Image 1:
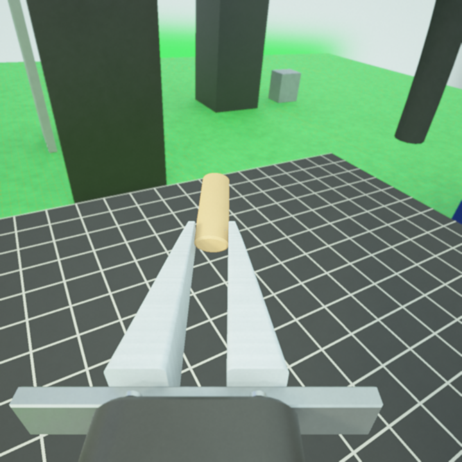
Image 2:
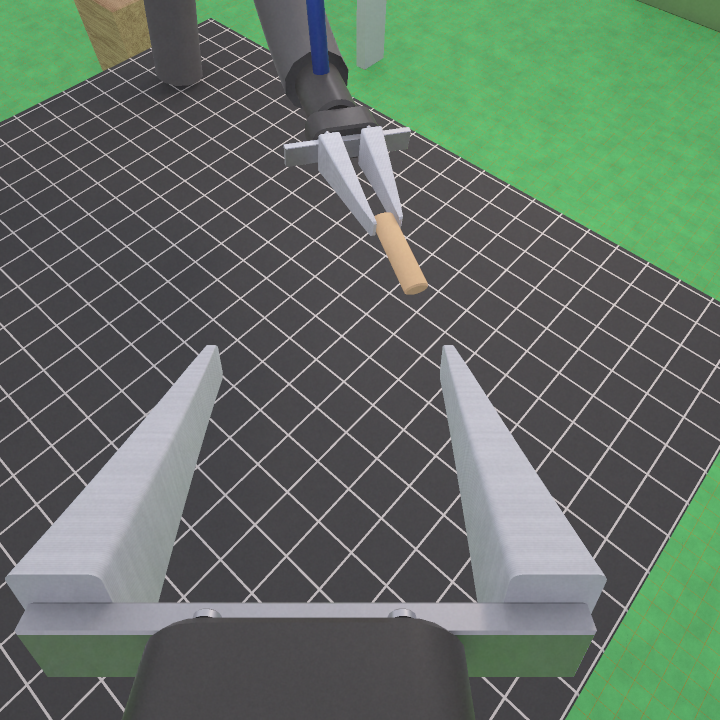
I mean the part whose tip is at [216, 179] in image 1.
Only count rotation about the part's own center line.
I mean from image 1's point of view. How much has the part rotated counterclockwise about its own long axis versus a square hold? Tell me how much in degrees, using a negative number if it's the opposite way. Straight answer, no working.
-6

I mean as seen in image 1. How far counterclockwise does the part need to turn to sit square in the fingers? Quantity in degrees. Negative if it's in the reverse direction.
+6

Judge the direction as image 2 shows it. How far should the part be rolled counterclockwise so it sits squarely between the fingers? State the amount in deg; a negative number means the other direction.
-6

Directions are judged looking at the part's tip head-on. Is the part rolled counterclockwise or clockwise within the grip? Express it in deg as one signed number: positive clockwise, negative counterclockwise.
-6
